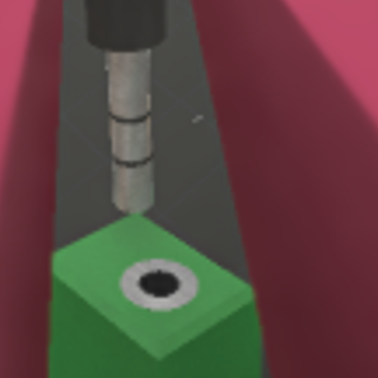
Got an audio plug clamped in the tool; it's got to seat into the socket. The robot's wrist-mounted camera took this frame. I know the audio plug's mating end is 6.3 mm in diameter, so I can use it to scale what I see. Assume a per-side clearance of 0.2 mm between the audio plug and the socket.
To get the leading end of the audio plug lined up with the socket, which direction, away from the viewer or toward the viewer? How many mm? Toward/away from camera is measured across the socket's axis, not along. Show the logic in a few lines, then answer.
Tip at (134, 205), socket at (159, 283)
Gap along the axis ≈ 11.7 mm
Pushed straight in, it lands at (135, 271)
Its miss has a component of 12.4 px away from the viewer
Scale that way ≈ 3.99 px/mm
Offset = 12.4 / 3.99 = 3.1 mm
Answer: Toward, 3.1 mm
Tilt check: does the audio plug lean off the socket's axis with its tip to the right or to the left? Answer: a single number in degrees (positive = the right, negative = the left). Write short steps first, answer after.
Tip at (134, 205)
30 mm back along its center line: (126, 34)
If it were straight, that would be at (132, 28)
The difference has a component of 5.5 px to the left
At about 6.48 px/mm, that's 5.5 / 6.48 = 0.8 mm
Its back end leans asin(0.8 / 30) = 2° that way, so its tip points to the right
Answer: 2
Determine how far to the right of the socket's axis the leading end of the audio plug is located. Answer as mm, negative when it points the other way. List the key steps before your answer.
Tip at (134, 205), socket at (159, 283)
Gap along the axis ≈ 11.7 mm
Pushed straight in, it lands at (135, 271)
Its miss has a component of 24.1 px to the left
Scale that way ≈ 6.19 px/mm
Offset = 24.1 / 6.19 = 3.9 mm
Answer: -3.9
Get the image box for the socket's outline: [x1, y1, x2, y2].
[138, 270, 180, 297]
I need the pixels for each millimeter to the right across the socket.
6.3
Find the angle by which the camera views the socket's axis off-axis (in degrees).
54°
